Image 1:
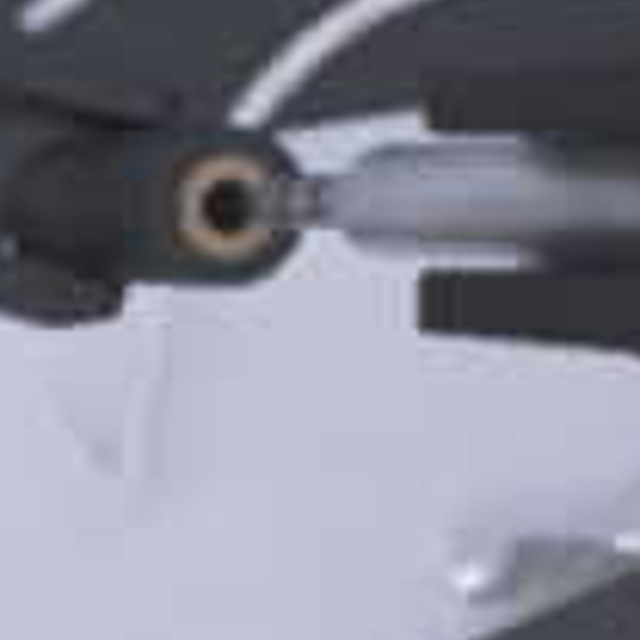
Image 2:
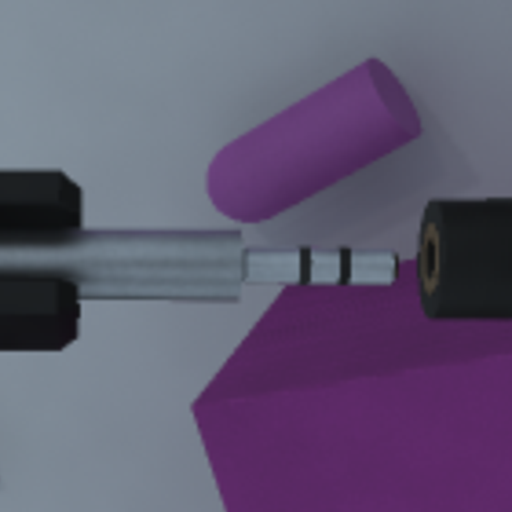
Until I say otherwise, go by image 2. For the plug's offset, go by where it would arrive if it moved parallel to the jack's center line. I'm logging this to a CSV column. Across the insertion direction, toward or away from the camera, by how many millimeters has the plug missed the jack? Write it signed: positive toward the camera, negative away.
-1
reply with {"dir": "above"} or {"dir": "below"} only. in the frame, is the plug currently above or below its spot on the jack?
{"dir": "below"}
